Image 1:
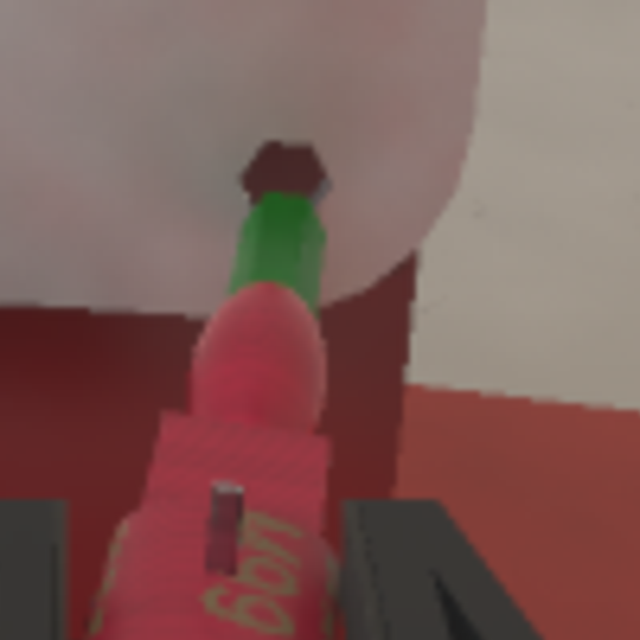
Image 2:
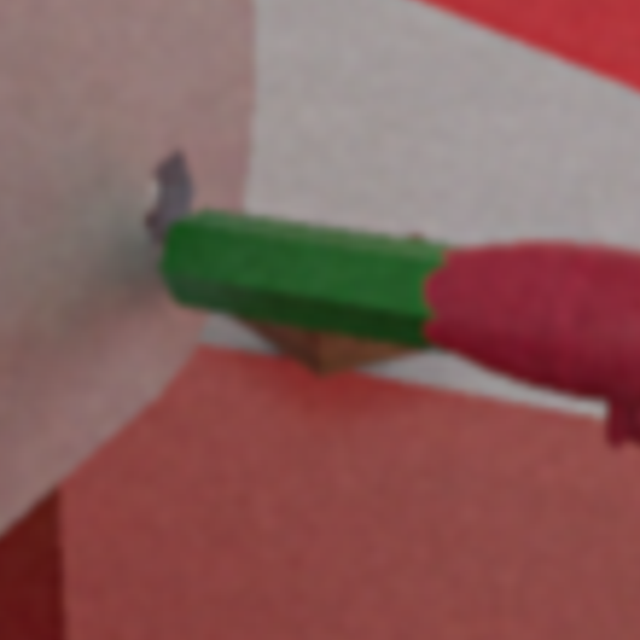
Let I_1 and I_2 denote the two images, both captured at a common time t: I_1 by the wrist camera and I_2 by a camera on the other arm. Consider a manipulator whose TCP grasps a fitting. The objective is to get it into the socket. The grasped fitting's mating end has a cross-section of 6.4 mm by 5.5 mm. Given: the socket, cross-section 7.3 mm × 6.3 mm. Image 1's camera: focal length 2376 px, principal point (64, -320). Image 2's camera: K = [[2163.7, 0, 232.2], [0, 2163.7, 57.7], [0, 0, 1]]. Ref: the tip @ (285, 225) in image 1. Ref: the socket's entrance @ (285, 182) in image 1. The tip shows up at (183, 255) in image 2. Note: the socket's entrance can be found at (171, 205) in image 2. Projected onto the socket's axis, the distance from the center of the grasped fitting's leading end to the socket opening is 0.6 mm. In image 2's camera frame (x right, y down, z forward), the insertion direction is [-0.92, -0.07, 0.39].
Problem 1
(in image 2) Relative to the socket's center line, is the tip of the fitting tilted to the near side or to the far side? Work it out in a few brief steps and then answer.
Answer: If it were straight, the fitting would be seen about 66° from end-on
It's seen about 57° from end-on
Its tail end leans 66 - 57 = 9° to the near side, so its tip points to the far side
Final answer: Far side
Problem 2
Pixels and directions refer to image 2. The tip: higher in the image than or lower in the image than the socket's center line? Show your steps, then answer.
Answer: Tip at (183, 255), socket at (171, 205)
Gap along the axis ≈ 0.6 mm
Pushed straight in, it lands at (174, 254)
Its miss has a component of 48.6 px toward the bottom of the picture
Scale that way ≈ 16.41 px/mm
Offset = 48.6 / 16.41 = 3.0 mm
Final answer: Lower
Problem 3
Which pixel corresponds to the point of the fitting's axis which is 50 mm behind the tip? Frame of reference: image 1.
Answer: (226, 554)
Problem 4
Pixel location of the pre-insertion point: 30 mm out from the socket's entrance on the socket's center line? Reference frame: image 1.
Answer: (330, 362)
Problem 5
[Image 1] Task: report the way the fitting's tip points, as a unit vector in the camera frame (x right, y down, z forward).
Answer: [0.16, -0.14, 0.98]
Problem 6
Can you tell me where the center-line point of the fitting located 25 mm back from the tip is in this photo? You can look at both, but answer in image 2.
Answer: (560, 316)
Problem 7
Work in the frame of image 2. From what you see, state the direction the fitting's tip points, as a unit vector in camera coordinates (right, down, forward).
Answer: [-0.84, -0.09, 0.53]
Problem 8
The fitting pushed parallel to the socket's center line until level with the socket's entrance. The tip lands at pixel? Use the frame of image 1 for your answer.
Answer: (284, 222)
